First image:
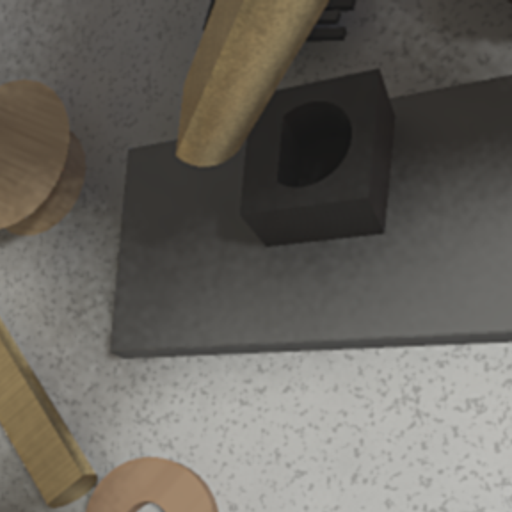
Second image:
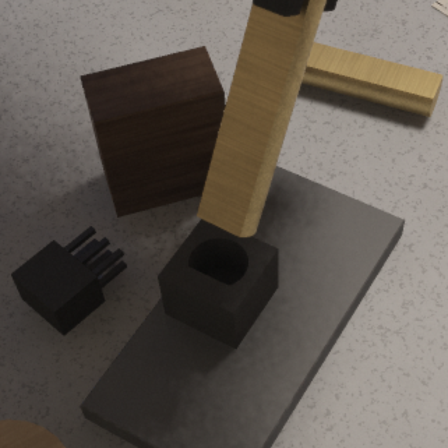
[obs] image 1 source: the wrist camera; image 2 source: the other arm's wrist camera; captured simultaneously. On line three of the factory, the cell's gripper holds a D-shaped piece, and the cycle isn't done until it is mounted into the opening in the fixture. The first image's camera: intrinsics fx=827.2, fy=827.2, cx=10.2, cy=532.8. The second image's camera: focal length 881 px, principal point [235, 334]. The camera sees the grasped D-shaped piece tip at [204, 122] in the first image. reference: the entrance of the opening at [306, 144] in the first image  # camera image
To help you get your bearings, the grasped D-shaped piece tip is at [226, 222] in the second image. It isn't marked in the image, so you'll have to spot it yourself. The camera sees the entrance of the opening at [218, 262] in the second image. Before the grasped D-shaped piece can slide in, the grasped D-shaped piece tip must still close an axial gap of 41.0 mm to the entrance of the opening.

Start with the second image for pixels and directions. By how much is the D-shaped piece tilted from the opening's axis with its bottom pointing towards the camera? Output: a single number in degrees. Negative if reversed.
27
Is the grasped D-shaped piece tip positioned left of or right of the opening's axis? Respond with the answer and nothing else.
Right
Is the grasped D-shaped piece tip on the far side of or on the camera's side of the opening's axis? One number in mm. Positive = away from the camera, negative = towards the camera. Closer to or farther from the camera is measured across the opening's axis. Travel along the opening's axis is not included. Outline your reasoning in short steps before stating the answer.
The second image: bottom at [226, 222], opening at [218, 262]
The first image: bottom at [204, 122], opening at [306, 144]
Let g be the gap along the axis, d the offset away from the second image's camera, and s the offset to the right in the second image
s ≈ 3.8 mm
In the second image it looks 11.5 mm out along the axis: 0.58 g + 0.81 d - 0.01 s = 11.5
In the first image it looks -14.5 mm across the axis (right is positive): 0.99 d + 0.11 s = -14.5
Solving: g = 40.9 mm, d = -15.1 mm
So: -15.1
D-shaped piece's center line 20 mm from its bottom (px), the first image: [229, 70]
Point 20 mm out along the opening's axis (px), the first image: [285, 104]
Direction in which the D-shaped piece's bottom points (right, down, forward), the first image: [0.01, -0.02, 1.00]
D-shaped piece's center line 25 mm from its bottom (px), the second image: [249, 143]
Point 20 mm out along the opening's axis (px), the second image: [214, 226]
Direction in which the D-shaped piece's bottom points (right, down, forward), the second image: [-0.26, 0.83, 0.50]
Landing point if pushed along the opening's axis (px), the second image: [232, 297]
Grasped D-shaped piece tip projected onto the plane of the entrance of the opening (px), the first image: [261, 198]
